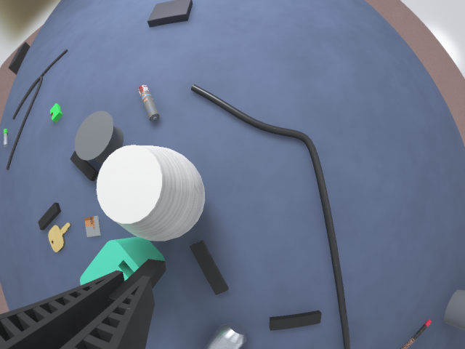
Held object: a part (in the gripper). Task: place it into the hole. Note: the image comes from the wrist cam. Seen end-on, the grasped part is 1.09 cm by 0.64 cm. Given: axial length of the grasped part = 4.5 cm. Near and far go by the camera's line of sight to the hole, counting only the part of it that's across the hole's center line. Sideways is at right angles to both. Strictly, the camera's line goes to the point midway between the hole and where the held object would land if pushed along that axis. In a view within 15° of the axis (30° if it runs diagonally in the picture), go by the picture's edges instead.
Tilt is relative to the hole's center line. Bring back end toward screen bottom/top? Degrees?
Toward screen top, 10.9°

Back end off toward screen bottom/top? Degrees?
Toward screen bottom, 10.9°

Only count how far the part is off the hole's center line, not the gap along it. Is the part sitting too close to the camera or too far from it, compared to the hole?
Too close

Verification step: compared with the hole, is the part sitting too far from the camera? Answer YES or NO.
NO

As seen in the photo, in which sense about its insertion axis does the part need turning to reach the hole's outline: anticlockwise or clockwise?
clockwise

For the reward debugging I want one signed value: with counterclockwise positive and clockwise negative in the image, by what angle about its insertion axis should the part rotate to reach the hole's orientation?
-41.9°

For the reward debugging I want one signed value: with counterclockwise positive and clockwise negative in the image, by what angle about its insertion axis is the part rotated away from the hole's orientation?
41.9°
